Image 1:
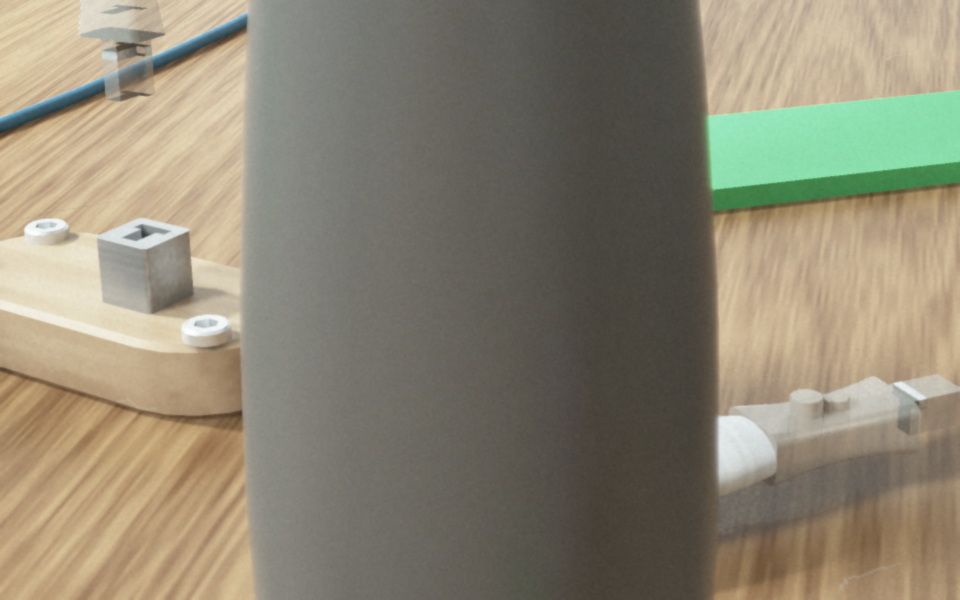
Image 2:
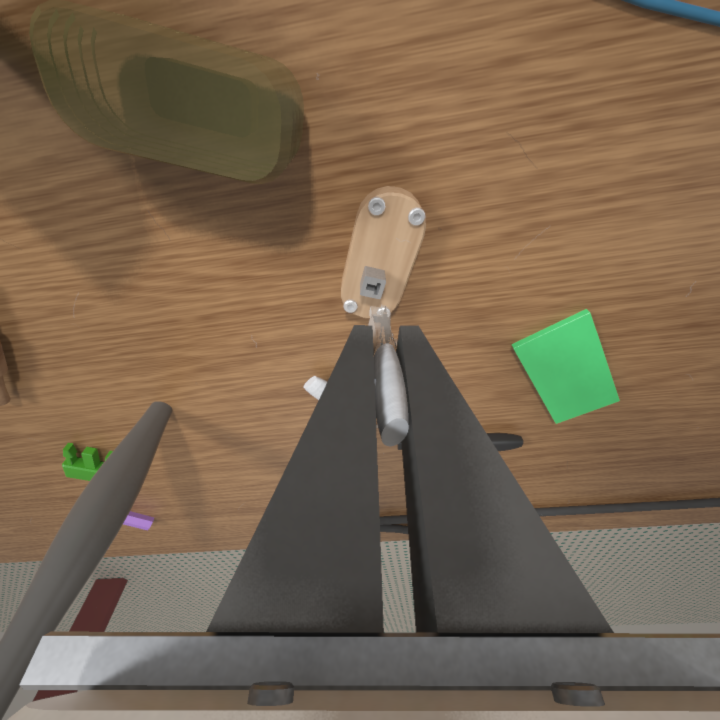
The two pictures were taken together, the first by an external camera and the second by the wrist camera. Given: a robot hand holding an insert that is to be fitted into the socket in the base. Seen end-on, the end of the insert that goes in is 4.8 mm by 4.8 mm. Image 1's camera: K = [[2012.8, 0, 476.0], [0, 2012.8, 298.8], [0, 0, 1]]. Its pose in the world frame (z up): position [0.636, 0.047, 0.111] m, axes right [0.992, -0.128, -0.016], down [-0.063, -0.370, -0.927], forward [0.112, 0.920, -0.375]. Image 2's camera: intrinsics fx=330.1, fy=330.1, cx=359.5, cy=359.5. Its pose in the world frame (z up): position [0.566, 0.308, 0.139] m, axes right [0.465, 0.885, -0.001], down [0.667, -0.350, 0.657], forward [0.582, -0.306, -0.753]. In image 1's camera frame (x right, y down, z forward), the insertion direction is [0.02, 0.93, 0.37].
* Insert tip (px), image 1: [126, 96]
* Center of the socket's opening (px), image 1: [142, 233]
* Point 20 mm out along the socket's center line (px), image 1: [129, 76]
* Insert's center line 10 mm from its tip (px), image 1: [120, 14]
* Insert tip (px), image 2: [376, 309]
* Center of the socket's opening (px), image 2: [372, 287]
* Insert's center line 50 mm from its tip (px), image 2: [393, 427]
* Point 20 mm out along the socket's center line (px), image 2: [374, 317]
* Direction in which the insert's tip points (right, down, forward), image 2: [-0.04, -0.64, 0.77]
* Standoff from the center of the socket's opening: 17 mm
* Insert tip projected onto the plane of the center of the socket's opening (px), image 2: [375, 285]
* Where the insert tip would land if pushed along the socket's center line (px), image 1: [137, 230]
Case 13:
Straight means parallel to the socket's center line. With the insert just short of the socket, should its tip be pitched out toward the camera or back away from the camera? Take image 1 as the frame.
Back away from the camera
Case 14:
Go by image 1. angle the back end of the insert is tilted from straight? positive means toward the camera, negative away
-2°
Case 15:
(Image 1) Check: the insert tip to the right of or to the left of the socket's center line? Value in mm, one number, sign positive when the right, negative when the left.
-1
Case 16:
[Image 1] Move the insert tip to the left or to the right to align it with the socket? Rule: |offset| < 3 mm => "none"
none
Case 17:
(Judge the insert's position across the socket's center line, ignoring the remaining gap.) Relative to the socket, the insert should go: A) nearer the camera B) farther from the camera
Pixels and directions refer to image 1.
A
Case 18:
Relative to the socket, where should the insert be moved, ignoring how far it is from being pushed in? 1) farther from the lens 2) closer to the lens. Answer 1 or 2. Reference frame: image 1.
2
